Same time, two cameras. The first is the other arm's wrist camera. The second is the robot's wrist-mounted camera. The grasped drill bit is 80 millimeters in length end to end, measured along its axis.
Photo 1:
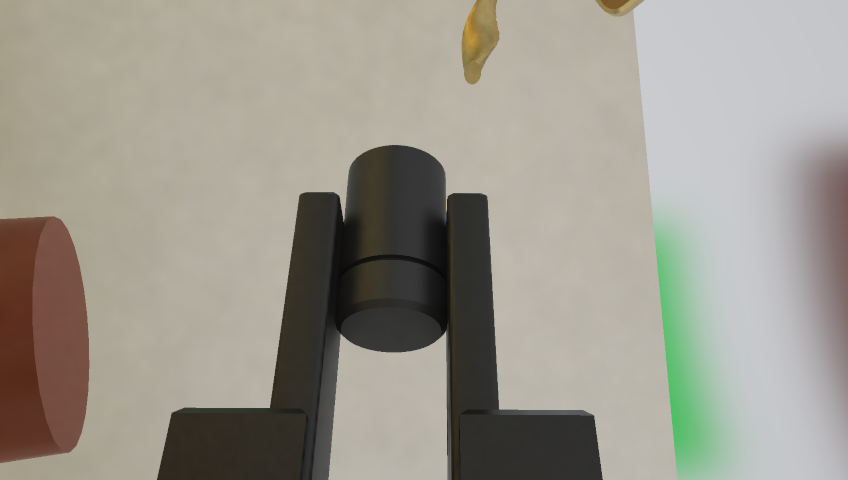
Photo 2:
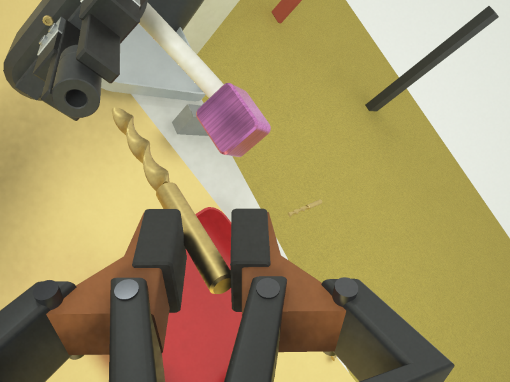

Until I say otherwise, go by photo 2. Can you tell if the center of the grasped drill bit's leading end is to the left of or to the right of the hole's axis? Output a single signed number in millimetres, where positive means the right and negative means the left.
14.8
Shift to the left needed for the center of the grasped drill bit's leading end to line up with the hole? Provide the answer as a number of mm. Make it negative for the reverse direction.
14.8
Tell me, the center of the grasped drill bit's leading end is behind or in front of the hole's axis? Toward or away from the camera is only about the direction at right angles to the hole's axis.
In front
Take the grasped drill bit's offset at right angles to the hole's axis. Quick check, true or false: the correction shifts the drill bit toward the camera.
False
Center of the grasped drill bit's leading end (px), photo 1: (472, 73)
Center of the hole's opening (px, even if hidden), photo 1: (397, 176)
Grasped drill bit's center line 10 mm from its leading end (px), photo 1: (483, 26)
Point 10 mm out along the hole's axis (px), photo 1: (398, 132)
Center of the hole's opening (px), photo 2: (76, 99)
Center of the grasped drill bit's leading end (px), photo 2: (120, 112)
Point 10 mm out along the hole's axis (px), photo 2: (74, 113)
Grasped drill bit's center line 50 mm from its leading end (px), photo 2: (174, 203)
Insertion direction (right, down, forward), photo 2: [-0.22, -0.66, 0.72]
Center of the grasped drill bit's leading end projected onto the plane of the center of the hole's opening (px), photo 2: (120, 91)
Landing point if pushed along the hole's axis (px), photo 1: (475, 137)
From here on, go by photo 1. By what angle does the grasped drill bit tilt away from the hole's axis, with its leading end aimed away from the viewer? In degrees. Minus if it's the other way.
12
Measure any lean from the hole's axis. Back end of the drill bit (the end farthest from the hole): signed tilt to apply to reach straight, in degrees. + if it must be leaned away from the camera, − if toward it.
12°
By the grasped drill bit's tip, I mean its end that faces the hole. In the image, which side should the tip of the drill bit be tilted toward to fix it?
Right
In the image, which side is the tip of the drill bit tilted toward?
Left
